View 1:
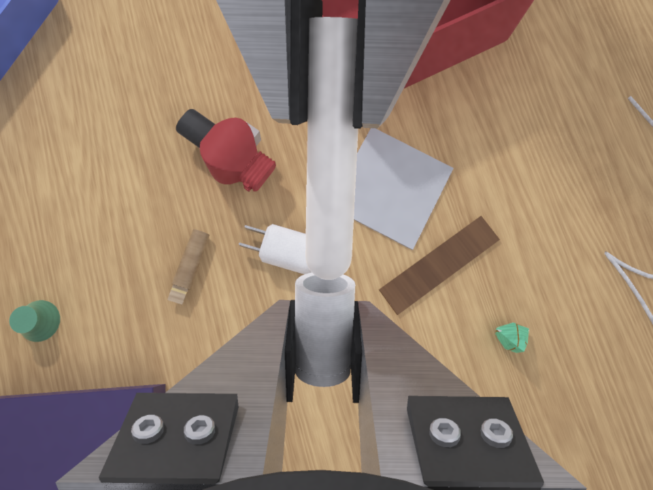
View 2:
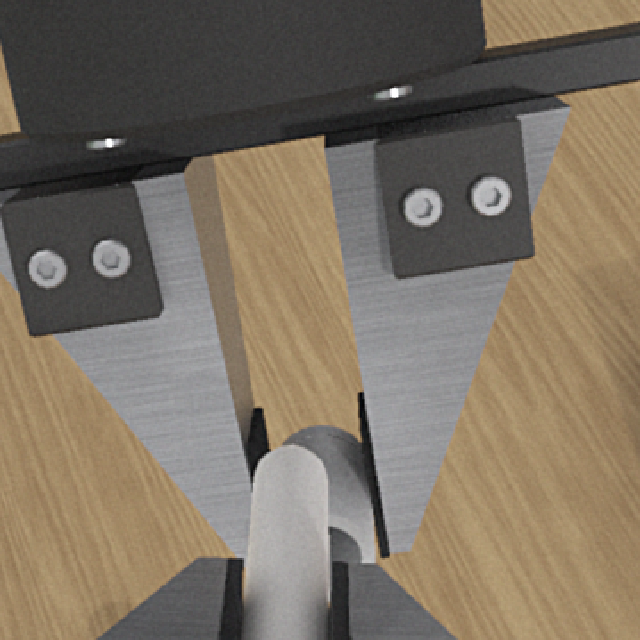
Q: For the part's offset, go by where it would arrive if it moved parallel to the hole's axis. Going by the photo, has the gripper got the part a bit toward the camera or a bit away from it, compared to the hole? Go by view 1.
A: A bit toward the camera, 21.6 mm.
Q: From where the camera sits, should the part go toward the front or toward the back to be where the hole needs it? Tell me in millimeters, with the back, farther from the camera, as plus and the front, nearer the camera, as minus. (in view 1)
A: +21.6 mm
